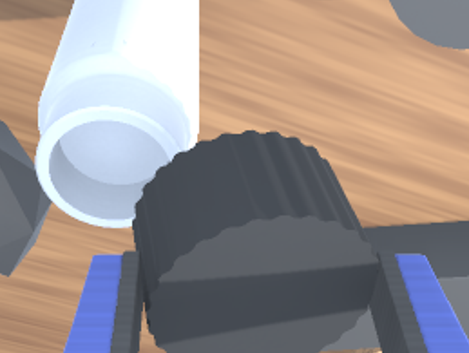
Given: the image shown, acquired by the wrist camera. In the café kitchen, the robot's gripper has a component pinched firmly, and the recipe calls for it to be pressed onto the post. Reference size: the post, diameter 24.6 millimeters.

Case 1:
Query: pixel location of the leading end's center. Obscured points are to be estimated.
[236, 216]
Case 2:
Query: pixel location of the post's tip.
[110, 173]
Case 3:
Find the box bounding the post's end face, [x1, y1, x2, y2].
[38, 110, 182, 227]
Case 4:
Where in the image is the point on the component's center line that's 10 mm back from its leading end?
[252, 264]
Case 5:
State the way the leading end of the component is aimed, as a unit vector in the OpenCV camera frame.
[-0.18, -0.68, 0.72]
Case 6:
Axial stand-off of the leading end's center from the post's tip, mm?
12.3 mm
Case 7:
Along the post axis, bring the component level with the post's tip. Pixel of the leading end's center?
[233, 168]
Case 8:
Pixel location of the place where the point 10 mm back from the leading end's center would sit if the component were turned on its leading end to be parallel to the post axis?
[239, 262]
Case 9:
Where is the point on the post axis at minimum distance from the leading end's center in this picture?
[102, 221]
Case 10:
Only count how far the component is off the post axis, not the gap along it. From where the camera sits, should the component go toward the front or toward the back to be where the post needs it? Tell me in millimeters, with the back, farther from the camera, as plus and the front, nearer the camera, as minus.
+2.3 mm
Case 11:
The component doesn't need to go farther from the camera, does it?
Yes, it does.
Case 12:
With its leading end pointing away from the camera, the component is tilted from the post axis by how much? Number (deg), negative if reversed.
-2
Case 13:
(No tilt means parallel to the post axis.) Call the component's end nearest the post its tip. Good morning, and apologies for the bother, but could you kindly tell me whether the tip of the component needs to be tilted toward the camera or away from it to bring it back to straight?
Away
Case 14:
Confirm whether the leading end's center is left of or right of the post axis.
Right
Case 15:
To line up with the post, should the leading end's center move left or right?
Left
